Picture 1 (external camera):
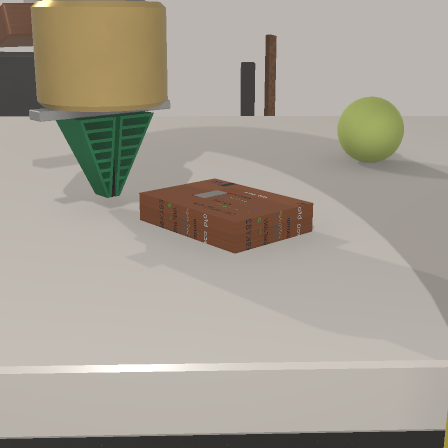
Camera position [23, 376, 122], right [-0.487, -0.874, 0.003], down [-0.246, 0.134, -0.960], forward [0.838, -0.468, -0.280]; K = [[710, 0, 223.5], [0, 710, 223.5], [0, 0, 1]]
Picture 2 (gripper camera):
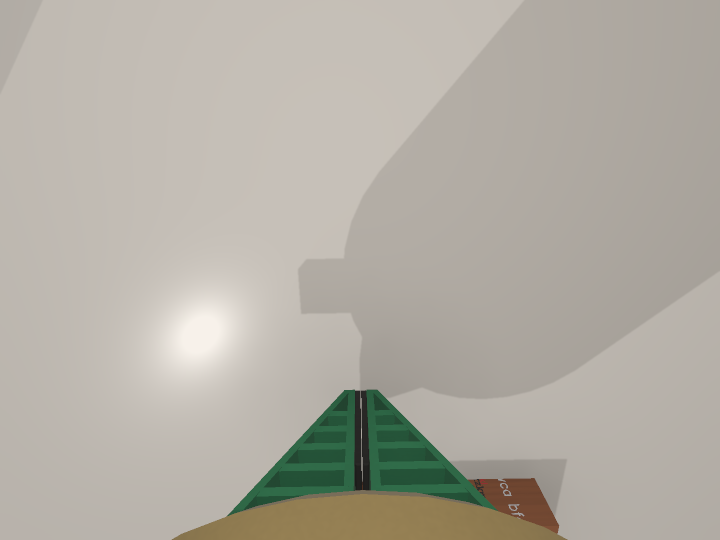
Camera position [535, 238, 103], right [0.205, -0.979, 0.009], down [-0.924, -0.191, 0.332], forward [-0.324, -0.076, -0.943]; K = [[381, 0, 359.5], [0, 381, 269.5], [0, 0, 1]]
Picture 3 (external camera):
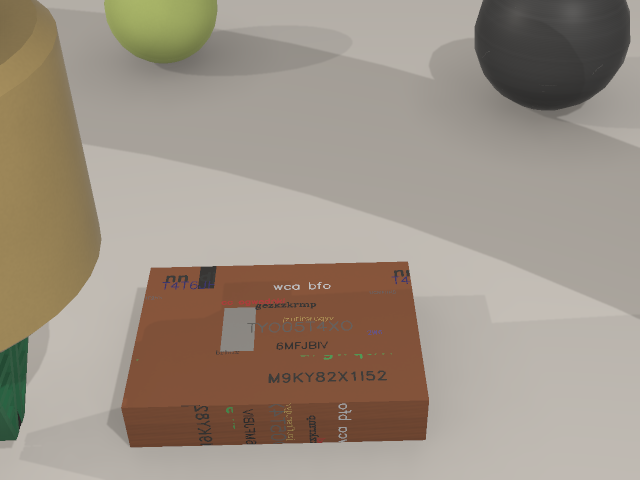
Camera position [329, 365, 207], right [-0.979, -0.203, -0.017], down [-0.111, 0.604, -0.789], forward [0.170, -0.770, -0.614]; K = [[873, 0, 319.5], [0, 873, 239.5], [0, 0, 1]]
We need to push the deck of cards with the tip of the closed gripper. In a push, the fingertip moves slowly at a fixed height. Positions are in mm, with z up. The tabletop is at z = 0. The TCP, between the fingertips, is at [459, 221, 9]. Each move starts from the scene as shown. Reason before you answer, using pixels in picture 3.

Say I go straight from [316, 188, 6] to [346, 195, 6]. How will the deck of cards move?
Center of mass: [278, 348]
Path: [495, 420] to [392, 423]
Looking along the push, its line passes 29 mm left of the center of mass.
Pushing on the left turns it clockwise.
Answer: It slides, and turns clockwise by about 10° (seen from above).

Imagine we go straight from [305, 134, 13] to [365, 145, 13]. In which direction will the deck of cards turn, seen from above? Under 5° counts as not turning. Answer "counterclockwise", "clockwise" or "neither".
Center of mass: [278, 348]
Path: [539, 287] to [359, 286]
Looking along the push, its line passes 24 mm right of the center of mass.
Pushing on the right turns it counterclockwise.
Answer: counterclockwise
